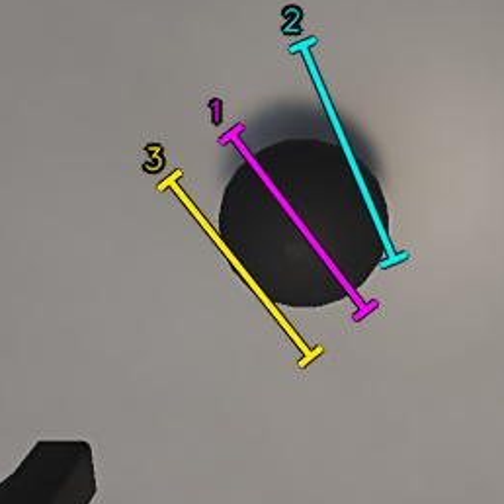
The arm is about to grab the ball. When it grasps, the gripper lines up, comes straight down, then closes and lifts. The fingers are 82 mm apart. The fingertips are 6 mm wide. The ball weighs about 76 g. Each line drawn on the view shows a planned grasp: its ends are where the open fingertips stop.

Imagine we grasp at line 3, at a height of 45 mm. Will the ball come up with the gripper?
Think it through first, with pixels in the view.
Open fingertips: (169, 180) and (310, 356)
Way in: clear.
The fingers overlap it by 8 mm from their tips.
They meet a corner or a slope.
That's too steep for friction to hold.
Answer: No.
